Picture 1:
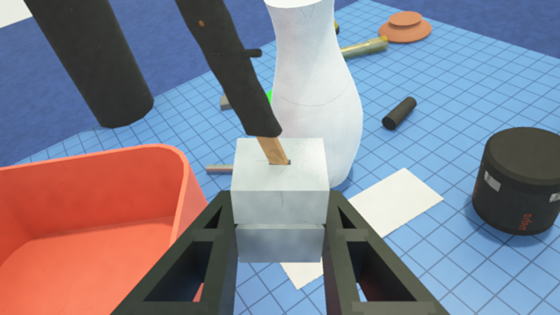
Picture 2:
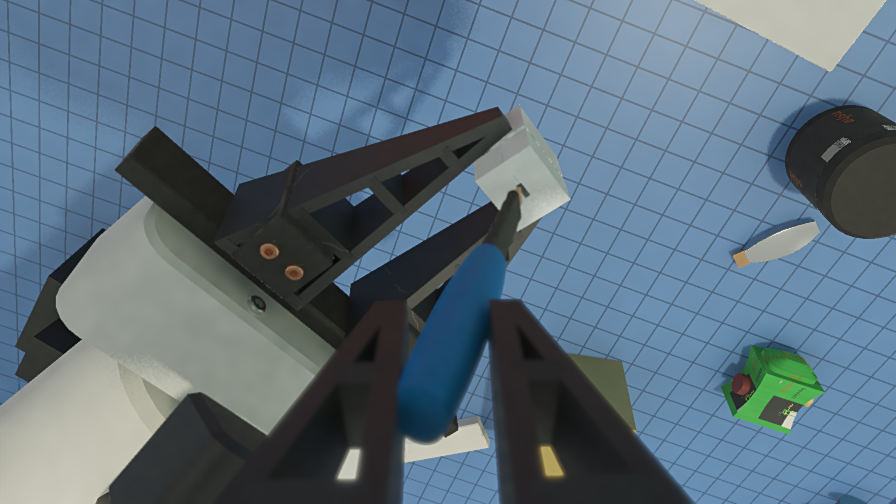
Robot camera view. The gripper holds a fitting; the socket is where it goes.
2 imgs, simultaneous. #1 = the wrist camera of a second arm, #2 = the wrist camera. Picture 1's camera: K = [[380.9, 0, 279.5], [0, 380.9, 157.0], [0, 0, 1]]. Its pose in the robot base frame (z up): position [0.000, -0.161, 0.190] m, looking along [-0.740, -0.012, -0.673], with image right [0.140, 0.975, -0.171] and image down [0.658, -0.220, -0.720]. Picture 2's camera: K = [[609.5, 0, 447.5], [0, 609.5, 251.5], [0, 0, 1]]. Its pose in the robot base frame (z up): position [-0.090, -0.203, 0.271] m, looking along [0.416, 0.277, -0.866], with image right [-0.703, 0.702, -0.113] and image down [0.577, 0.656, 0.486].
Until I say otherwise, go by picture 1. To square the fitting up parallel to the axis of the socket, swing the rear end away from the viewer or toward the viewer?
Away

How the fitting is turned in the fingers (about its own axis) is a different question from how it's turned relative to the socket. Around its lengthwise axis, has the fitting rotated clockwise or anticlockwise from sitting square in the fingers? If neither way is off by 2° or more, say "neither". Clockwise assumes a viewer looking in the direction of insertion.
Anticlockwise

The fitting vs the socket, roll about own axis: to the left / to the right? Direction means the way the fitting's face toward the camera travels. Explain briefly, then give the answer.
Across its leading end, its midline runs from [270, 161] to [287, 163]
Matched to the socket, that would run from [269, 164] to [288, 160]
So it's rolled about 26° to the left
Answer: Left

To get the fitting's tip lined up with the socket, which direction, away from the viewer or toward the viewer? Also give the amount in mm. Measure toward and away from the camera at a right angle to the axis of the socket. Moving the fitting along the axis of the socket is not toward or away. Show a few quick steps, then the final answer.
Picture 1: leading end at [279, 162], socket at [280, 162]
Picture 2: leading end at [519, 194], socket at [523, 190]
Let g be the gap along the axis, d the offset away from picture 1's camera, and s the offset to the right in picture 1
s ≈ -0.1 mm
In picture 1 it looks 0.0 mm out along the axis: 0.74 g + 0.67 d = 0.0
In picture 2 it looks -1.0 mm across the axis (right is positive): 0.92 d + 0.39 s = -1.0
Solving: g = 0.9 mm, d = -1.0 mm
Answer: Away, 1.0 mm

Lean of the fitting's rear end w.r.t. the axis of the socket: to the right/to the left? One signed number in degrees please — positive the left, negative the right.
19

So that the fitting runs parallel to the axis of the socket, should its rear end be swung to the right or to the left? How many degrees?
Right, 19°
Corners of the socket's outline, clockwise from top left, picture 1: [269, 159], [290, 159], [290, 164], [269, 164]
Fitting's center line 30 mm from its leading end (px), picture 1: [205, 15]
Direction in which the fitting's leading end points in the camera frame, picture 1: [0.33, 0.66, 0.67]
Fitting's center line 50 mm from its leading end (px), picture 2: [476, 290]
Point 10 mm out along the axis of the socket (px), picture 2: [528, 214]
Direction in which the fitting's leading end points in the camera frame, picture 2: [0.24, -0.38, 0.89]
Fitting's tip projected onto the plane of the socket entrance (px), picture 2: [519, 192]
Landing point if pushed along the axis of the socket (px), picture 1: [279, 166]

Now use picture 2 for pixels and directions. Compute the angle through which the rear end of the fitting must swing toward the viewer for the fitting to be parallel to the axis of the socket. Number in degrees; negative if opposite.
-16

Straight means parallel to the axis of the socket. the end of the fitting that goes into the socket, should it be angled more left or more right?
left

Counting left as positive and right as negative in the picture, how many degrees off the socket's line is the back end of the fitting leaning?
11°
